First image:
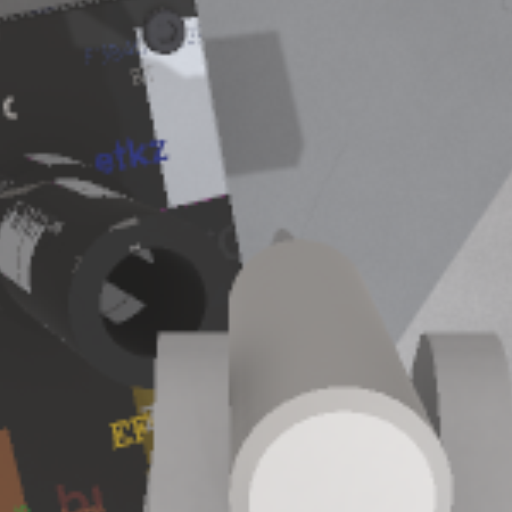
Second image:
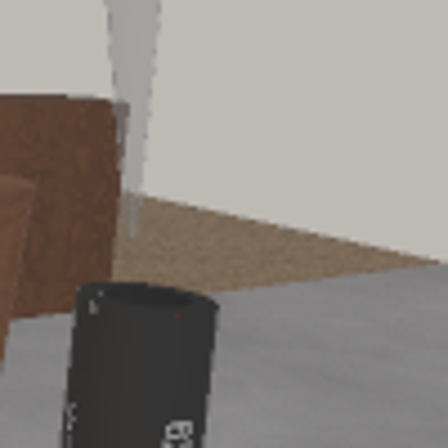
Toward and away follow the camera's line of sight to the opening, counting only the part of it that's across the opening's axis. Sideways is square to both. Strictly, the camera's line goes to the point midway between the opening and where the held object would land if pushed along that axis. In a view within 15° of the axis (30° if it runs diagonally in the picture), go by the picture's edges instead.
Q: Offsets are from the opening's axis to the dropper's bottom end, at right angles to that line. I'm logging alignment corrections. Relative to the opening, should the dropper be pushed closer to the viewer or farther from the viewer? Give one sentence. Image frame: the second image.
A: It should be pushed closer to the viewer.
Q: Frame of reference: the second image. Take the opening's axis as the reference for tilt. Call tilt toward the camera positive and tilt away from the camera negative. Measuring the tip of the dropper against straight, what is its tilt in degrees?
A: -18°
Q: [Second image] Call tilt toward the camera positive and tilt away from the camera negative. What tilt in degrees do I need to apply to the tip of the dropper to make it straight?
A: +18°
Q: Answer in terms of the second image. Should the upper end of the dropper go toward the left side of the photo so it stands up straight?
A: No
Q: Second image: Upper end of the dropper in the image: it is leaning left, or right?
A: left
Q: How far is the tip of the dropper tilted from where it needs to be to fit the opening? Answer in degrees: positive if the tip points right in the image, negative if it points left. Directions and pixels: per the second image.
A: +5°
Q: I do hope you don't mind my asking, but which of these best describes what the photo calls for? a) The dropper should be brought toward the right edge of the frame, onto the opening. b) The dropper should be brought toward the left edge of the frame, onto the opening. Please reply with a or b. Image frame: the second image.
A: a
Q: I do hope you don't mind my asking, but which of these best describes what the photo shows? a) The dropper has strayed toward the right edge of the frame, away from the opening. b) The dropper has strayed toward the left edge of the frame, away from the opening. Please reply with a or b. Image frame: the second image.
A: b
